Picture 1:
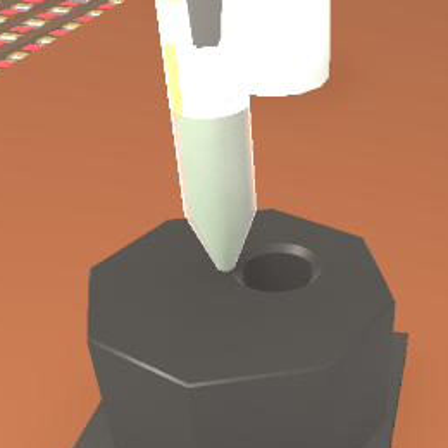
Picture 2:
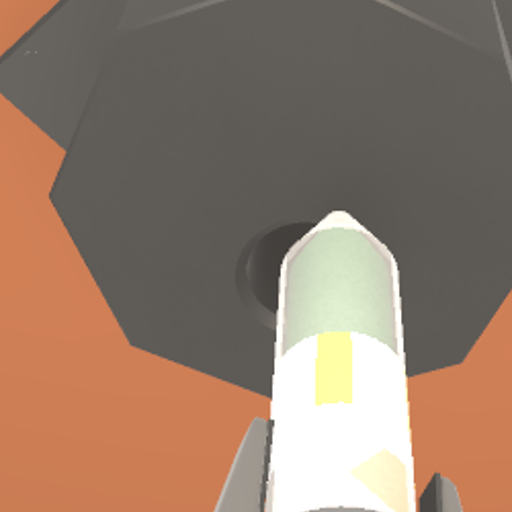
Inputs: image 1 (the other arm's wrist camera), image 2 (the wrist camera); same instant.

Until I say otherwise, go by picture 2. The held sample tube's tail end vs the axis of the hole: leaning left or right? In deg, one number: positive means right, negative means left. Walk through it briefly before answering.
Tip at (339, 222)
50 mm back along its center line: (340, 416)
If it were straight, that would be at (332, 415)
The difference has a component of 7.7 px right
At about 7.5 px/mm, that's 7.7 / 7.5 = 1.0 mm
Its tail end leans asin(1.0 / 50) = 1° that way, so its tip points left
Answer: 1
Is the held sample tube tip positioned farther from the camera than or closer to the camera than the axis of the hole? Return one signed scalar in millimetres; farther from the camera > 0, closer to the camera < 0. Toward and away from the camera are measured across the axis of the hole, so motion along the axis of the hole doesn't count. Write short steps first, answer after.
Picture 2: tip at (339, 222), hole at (306, 279)
Picture 1: tip at (226, 266), hole at (276, 266)
Let g be the gap along the axis, d the offset away from picture 2's camera, and s the offset to the right in picture 2
s ≈ 5.0 mm
In picture 2 it looks -9.8 mm out along the axis: 0.55 g + 0.83 d - 0.02 s = -9.8
In picture 1 it looks 0.4 mm out along the axis: 0.85 g + 0.27 d + 0.45 s = 0.4
Solving: g = 1.9 mm, d = -13.0 mm
Answer: -13.0
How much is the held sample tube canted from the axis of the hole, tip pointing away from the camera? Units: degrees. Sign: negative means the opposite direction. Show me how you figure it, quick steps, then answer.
Tip at (339, 222)
50 mm back along its center line: (340, 416)
If it were straight, that would be at (332, 415)
The difference has a component of 1.5 px farther from the camera
At about 5.81 px/mm, that's 1.5 / 5.81 = 0.3 mm
Its tail end leans asin(0.3 / 50) = 0° that way
Answer: 0
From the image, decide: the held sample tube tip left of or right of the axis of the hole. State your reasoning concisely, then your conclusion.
Tip at (339, 222), hole at (306, 279)
Gap along the axis ≈ 1.9 mm
Pushed straight in, it lands at (339, 216)
Its miss has a component of 29.5 px right
Scale that way ≈ 5.9 px/mm
Offset = 29.5 / 5.9 = 5.0 mm
Answer: Right
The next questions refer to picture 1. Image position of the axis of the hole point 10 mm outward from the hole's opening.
(275, 233)
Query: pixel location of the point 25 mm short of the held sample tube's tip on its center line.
(217, 178)
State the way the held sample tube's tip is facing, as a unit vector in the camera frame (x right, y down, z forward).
[0.03, 0.75, 0.66]
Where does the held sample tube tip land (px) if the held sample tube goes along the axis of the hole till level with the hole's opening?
(226, 273)
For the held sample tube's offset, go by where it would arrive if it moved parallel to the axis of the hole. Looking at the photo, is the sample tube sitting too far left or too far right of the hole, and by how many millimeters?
Too far left, 13.7 mm
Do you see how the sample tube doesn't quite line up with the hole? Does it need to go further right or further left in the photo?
It needs to go further right.
